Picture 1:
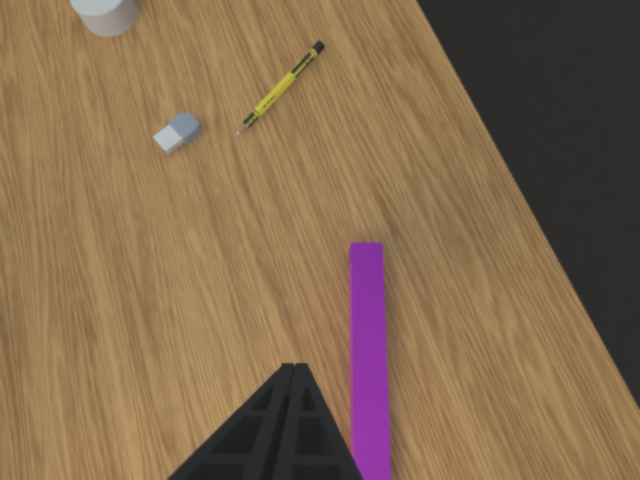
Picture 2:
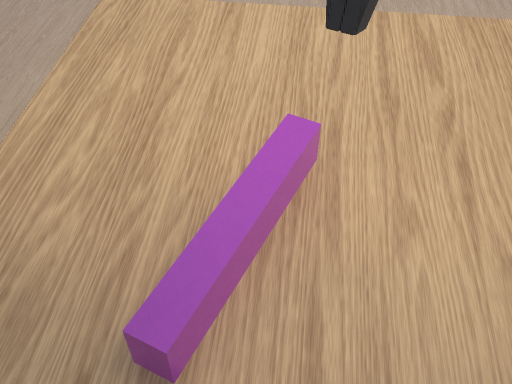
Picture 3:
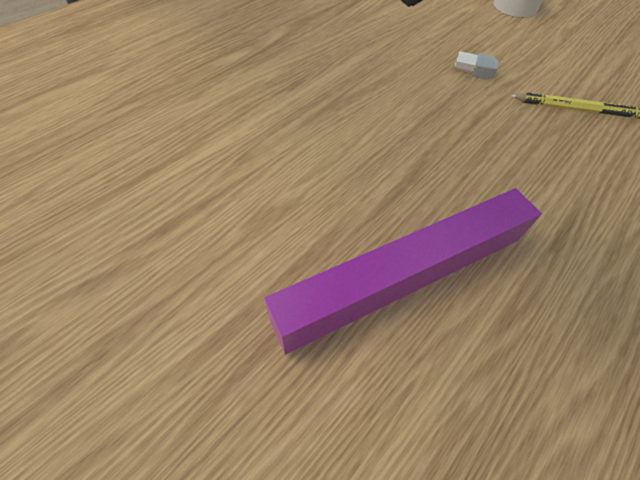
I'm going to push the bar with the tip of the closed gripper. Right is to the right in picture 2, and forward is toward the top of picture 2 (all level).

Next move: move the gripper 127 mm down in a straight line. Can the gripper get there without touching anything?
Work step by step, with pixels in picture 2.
Path of the gripper's tip: [346, 28] to [314, 246]
Height above the table: 148 mm to 21 mm
Nothing is in the way.
Answer: Yes
